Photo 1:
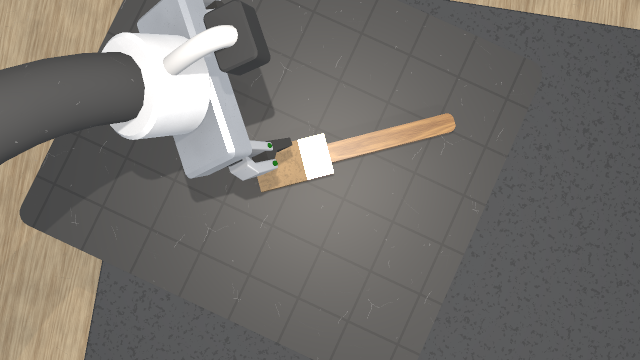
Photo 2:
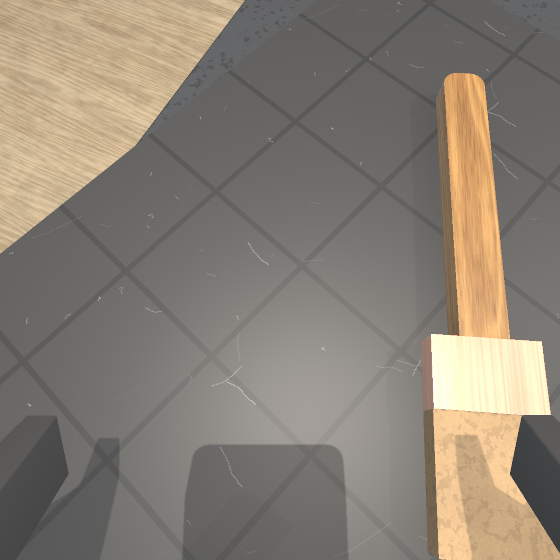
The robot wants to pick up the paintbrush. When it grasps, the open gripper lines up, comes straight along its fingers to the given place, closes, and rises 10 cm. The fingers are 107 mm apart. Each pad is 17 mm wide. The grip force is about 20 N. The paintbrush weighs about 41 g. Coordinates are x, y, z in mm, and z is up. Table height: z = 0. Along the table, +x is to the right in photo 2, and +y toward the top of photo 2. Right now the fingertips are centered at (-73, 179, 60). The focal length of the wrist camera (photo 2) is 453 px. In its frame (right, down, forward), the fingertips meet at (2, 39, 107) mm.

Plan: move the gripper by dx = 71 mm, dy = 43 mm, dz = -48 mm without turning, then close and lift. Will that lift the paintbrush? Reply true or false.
true
